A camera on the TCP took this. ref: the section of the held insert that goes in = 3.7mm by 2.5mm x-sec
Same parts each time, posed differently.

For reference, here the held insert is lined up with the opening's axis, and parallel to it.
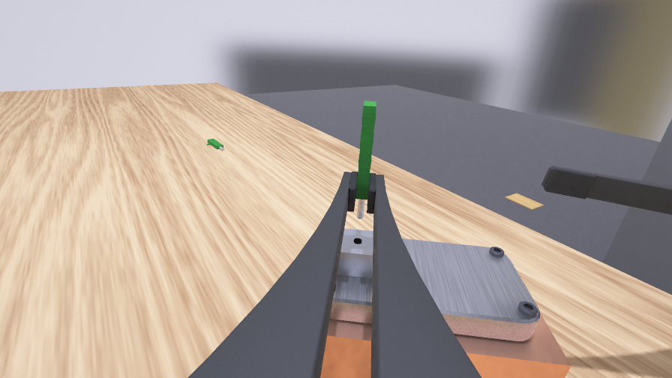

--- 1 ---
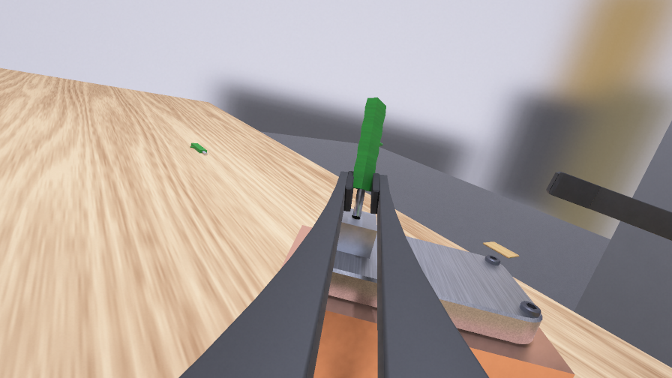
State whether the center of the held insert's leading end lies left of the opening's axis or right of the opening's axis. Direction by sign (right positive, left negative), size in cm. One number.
+0.01
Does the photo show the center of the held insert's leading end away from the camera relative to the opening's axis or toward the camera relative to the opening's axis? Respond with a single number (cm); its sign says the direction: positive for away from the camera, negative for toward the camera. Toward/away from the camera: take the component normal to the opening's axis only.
-0.12
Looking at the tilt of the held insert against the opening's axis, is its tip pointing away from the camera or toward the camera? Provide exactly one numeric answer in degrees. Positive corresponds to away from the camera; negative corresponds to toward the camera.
-19
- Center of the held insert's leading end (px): (356, 216)
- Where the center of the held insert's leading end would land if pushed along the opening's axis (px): (356, 218)

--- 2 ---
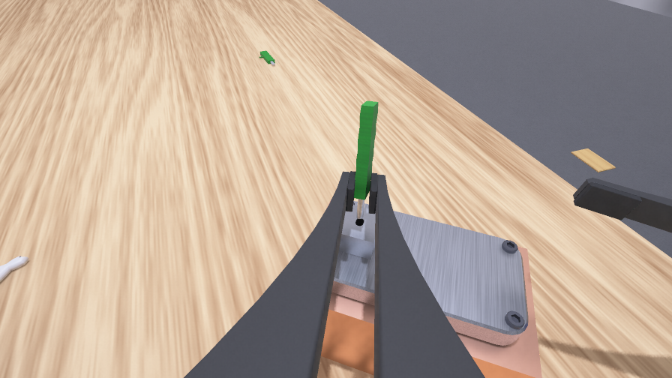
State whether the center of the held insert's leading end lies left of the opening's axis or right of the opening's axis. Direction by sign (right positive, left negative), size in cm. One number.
-0.02
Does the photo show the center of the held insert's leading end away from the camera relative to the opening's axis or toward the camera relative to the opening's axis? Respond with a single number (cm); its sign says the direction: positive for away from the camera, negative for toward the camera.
-0.29
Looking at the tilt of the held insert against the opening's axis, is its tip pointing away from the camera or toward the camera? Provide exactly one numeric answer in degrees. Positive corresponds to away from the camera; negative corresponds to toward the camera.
-17
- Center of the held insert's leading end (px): (359, 216)
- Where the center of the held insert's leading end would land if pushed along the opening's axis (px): (358, 227)

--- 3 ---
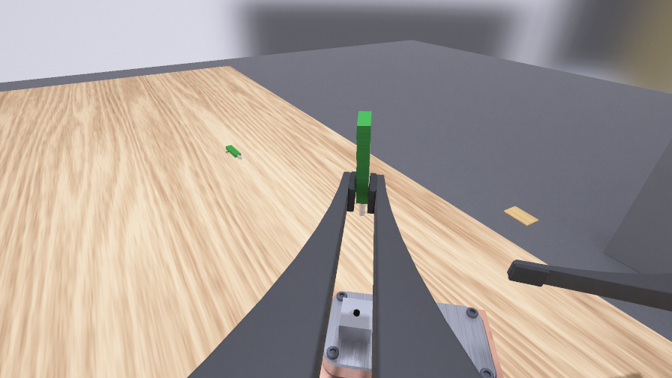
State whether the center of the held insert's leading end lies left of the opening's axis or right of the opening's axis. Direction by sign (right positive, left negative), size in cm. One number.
-0.08
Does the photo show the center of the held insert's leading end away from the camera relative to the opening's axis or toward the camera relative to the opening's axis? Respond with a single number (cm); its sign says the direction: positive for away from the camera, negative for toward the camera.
-0.17
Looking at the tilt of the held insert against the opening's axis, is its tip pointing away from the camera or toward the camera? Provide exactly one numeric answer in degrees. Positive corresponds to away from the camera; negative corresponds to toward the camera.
+11
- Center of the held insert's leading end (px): (362, 212)
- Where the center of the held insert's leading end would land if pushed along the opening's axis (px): (354, 315)

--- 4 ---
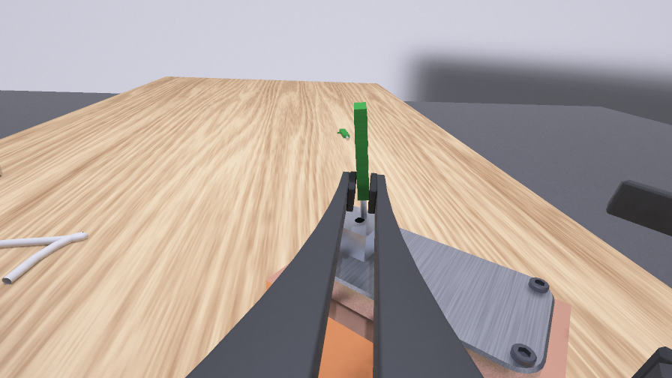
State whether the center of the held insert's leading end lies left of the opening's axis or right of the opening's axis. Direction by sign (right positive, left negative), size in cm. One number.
+0.15
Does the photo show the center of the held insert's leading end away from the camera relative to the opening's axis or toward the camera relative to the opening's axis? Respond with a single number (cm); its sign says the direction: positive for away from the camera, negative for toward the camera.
+0.26
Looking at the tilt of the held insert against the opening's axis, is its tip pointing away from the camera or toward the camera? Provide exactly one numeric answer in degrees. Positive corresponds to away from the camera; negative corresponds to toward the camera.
+4
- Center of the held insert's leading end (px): (363, 216)
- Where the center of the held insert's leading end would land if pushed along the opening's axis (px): (363, 217)
